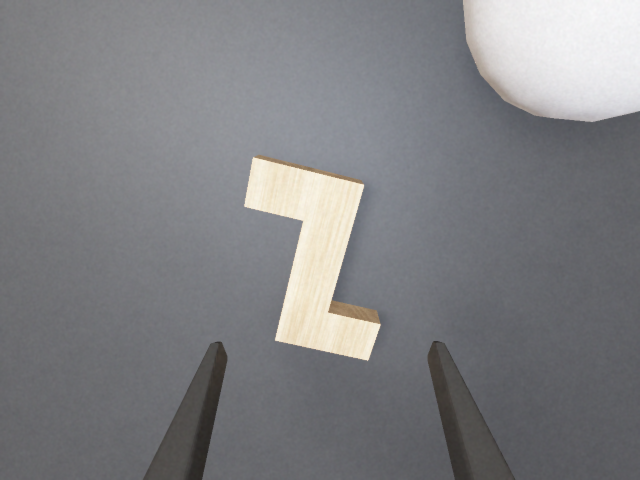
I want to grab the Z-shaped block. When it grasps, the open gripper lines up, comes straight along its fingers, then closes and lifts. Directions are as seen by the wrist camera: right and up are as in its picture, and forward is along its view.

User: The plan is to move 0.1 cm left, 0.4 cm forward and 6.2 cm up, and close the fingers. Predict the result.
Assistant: The fingers miss it, and close on air.

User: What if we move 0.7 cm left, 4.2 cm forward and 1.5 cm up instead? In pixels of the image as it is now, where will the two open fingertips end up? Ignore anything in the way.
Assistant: [235, 287] and [385, 286]

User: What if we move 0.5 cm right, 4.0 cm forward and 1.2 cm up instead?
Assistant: [260, 295] and [413, 294]
